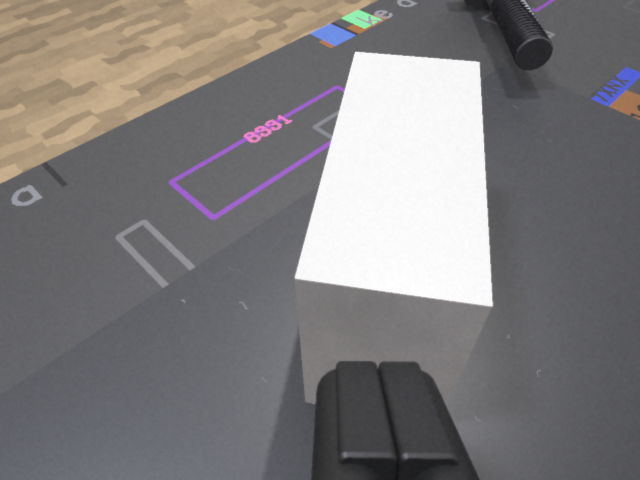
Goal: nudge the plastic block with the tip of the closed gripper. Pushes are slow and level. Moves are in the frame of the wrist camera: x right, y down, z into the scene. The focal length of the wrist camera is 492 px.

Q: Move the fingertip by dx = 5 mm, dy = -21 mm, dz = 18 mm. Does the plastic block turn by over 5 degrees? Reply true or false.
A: false

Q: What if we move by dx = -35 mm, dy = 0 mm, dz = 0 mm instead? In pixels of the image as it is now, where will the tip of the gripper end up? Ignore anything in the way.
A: [212, 410]

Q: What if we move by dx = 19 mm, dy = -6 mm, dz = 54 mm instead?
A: [416, 333]

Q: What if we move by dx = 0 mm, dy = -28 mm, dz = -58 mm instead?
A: [449, 330]

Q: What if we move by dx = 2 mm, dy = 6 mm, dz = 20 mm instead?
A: [375, 406]

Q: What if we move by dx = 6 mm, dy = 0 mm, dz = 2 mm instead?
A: [402, 406]

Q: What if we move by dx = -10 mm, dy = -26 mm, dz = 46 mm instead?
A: [326, 272]
